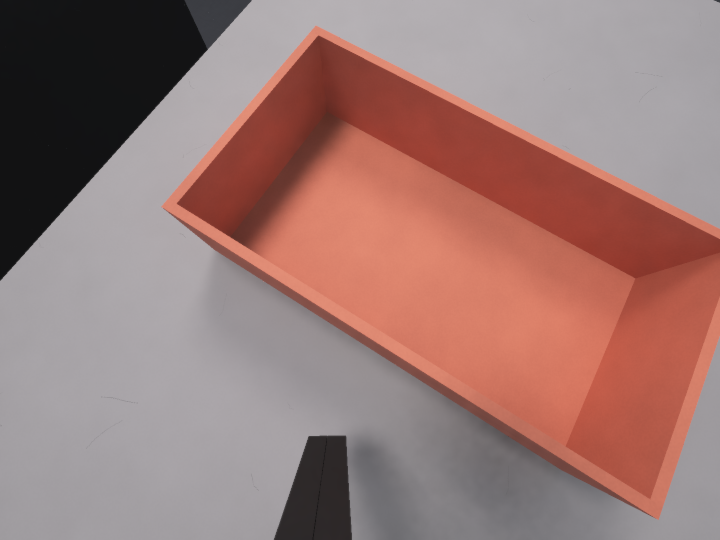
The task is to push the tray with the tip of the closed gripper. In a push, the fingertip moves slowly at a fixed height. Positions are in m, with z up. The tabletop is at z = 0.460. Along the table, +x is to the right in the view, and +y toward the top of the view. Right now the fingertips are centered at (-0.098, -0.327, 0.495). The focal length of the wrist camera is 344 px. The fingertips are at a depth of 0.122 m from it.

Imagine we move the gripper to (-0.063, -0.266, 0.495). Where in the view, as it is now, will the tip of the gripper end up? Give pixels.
(417, 280)

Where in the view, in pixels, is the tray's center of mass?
(434, 252)

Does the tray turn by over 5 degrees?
No.
